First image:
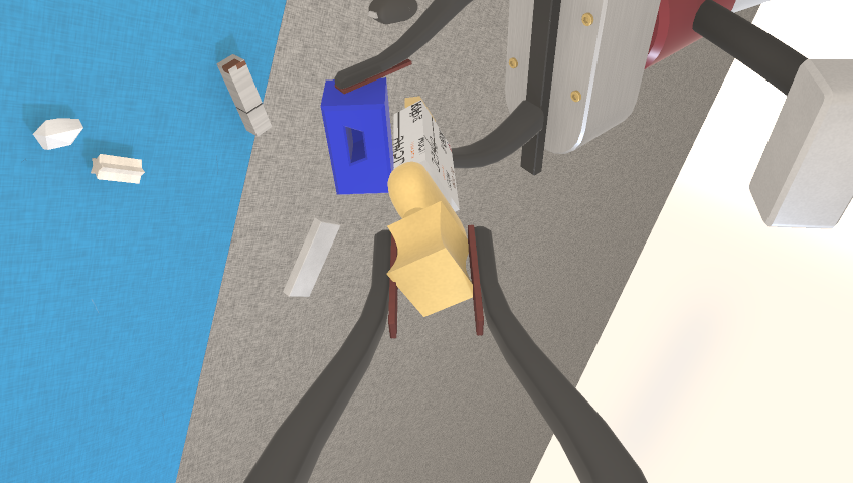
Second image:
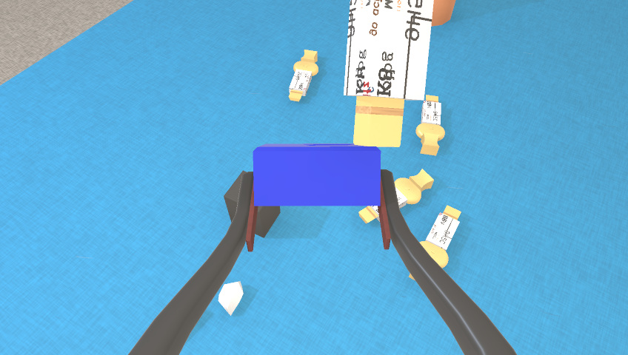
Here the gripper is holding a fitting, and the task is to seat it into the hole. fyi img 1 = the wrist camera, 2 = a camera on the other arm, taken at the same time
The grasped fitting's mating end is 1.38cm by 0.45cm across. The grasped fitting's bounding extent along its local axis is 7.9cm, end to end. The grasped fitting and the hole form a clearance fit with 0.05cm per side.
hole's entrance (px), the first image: (355, 146)
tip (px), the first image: (421, 110)
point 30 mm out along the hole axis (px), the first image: (349, 204)
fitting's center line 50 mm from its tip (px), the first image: (428, 204)
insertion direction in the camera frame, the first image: [-0.02, -0.71, 0.71]
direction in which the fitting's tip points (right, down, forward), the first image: [-0.04, -0.66, 0.75]
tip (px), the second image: (379, 145)
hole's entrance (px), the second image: (328, 144)
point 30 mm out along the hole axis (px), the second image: (327, 48)
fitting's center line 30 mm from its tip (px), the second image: (389, 29)
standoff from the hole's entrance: 1 mm
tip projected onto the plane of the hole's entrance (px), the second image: (379, 149)
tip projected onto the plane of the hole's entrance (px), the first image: (421, 109)
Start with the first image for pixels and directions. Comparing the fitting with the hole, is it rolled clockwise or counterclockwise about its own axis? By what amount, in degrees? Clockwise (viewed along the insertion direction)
counterclockwise, 27 degrees
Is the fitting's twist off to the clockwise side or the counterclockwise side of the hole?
counterclockwise
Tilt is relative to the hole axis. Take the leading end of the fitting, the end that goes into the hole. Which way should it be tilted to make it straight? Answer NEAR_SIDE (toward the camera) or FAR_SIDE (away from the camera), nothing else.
NEAR_SIDE
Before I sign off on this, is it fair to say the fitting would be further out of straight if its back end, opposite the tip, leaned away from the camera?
No
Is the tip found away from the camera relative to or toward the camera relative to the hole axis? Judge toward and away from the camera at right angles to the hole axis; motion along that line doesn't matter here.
toward
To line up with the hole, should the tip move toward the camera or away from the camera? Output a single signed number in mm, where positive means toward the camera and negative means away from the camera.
-16
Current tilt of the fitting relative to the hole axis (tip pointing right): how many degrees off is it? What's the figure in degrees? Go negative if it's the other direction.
-1
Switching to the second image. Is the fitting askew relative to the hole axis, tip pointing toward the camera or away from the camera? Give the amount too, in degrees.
away, 1 degree
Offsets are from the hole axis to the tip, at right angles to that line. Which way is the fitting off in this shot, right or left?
It's off to the right.
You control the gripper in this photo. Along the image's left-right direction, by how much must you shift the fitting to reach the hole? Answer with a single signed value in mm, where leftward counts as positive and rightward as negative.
+15 mm
